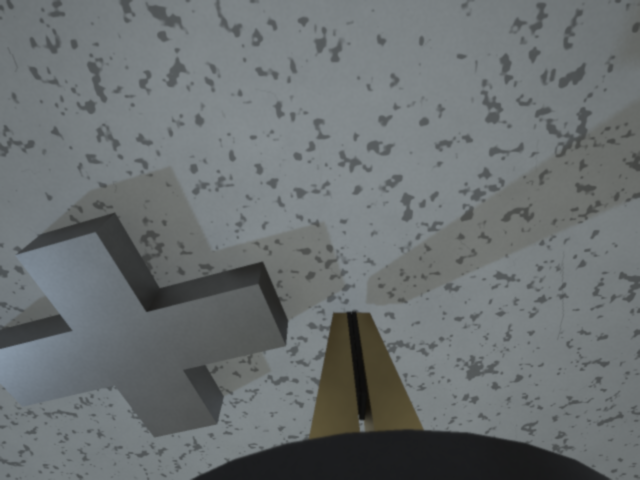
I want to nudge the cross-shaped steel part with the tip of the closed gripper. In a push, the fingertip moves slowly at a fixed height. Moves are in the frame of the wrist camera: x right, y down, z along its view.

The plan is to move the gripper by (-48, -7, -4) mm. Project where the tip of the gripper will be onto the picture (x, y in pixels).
(176, 300)

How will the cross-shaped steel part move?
It slides, and turns counterclockwise by about 10° (seen from above).
